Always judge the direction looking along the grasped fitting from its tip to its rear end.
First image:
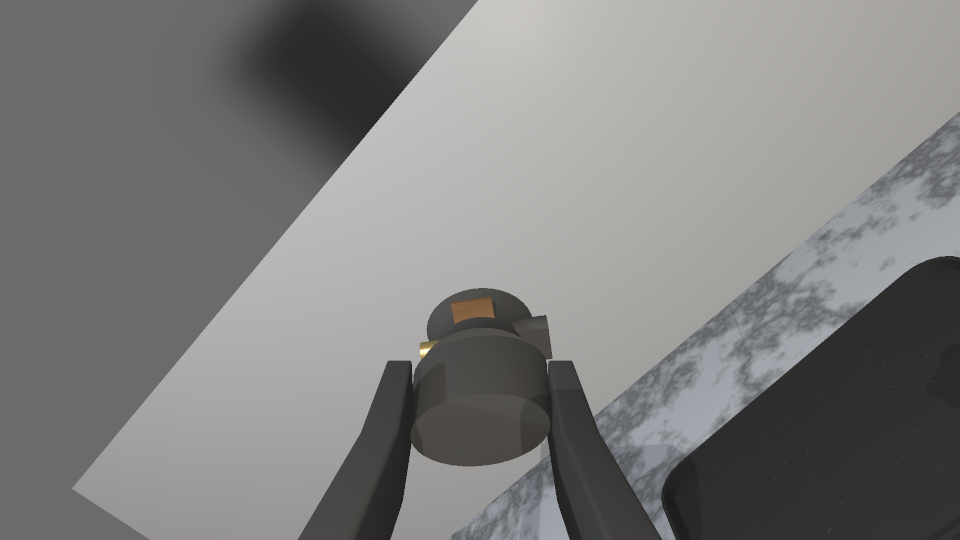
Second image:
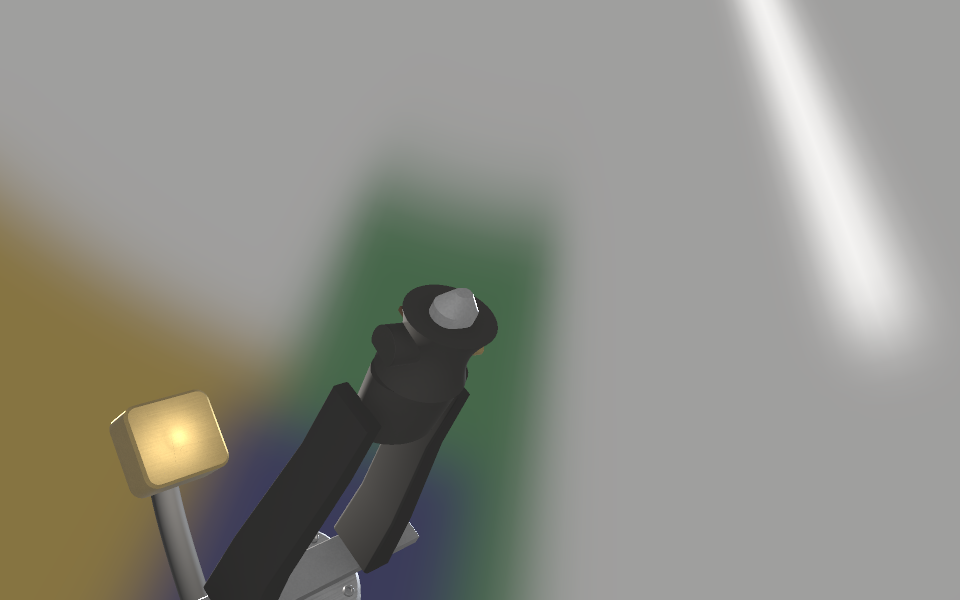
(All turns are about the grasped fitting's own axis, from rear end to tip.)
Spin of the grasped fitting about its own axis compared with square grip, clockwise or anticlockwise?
Clockwise
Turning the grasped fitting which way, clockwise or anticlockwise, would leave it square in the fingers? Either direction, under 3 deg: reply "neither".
Anticlockwise
